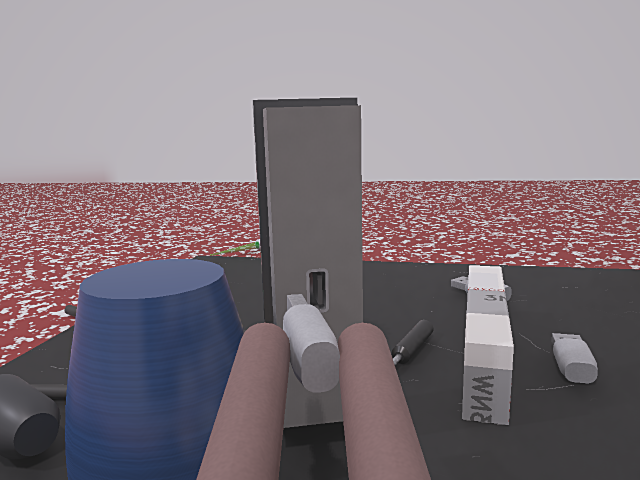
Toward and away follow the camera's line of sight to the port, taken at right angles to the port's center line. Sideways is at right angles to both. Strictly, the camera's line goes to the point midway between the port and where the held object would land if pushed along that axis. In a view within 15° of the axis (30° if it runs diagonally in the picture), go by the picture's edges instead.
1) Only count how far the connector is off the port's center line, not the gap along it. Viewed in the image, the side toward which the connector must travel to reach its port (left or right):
Right

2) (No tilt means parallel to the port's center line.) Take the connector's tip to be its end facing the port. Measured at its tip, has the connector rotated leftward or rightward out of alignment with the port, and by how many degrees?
Leftward, 3°

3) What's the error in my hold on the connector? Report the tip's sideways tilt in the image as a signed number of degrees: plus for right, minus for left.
-3°

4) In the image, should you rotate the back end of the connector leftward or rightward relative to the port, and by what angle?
Leftward, 3°
